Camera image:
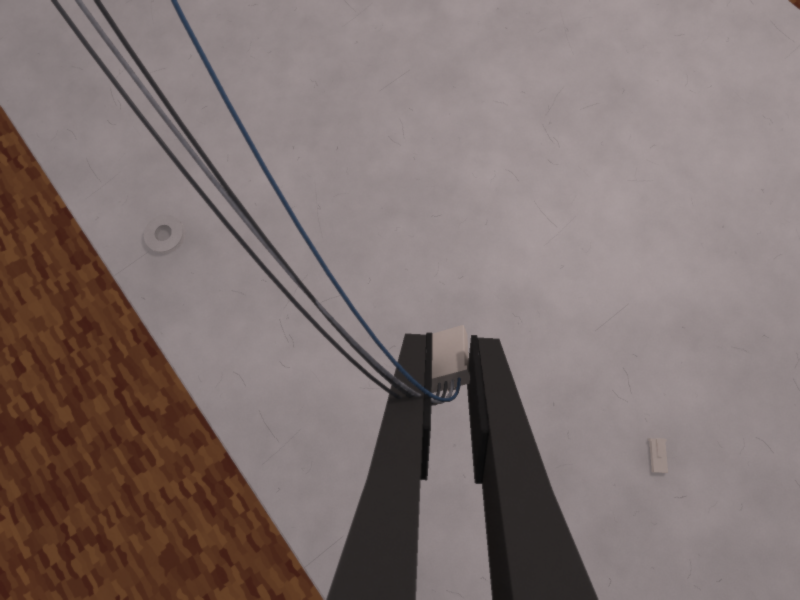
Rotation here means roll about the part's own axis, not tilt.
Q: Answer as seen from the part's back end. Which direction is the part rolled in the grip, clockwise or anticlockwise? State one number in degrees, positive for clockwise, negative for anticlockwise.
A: -23.0
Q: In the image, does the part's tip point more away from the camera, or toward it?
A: away
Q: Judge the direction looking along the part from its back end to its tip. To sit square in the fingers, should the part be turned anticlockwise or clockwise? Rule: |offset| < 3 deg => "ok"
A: clockwise
